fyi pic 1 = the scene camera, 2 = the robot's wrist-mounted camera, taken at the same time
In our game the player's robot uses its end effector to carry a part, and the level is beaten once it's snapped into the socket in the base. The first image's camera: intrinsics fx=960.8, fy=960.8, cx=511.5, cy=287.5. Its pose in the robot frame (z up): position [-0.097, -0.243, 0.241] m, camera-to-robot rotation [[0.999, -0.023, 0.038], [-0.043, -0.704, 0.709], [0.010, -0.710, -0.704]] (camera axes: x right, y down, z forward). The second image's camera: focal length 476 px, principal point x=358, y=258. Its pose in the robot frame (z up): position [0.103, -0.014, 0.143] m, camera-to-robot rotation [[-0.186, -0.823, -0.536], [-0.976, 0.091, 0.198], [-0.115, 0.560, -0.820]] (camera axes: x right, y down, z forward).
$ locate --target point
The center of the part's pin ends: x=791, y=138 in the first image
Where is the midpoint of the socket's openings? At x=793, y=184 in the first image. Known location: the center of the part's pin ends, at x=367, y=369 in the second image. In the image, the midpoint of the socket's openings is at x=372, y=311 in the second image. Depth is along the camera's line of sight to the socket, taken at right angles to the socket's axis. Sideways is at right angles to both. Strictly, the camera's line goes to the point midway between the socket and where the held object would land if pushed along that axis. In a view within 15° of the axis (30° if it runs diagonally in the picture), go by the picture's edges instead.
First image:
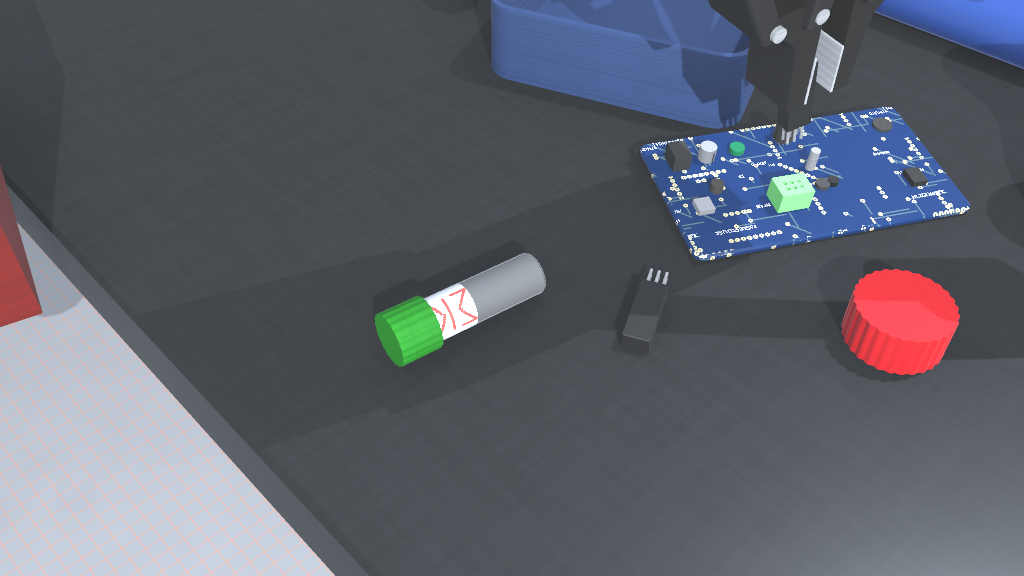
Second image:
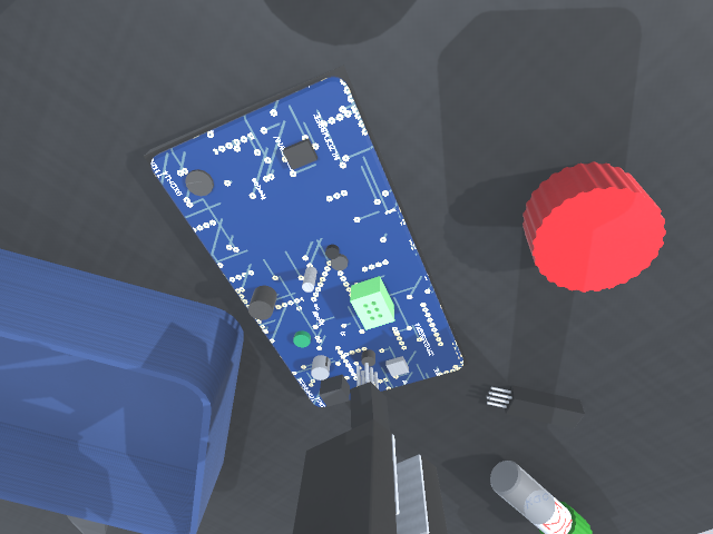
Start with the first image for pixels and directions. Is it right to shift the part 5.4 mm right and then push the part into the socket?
Not yet. Swing the part's tail end 9° right and 6° farther from the camera, pivoting on its tip. Roll it 7° clockwise, as seen from its tail end. Then make that move, and guide it straight in.
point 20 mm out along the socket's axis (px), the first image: x=809, y=140
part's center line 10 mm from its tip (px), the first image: x=794, y=115
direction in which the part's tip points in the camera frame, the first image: [0.15, 0.60, 0.78]
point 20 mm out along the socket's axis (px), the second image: x=372, y=358
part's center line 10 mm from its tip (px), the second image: x=369, y=402
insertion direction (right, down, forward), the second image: [0.03, -0.53, 0.85]
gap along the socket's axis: 18.8 mm
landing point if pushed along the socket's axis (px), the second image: x=367, y=324
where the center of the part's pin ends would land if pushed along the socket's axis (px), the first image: x=777, y=179
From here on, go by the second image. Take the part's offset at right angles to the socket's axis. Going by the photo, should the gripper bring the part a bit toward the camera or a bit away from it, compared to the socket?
A bit toward the camera, 5.2 mm.
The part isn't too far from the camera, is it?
Yes, it is.
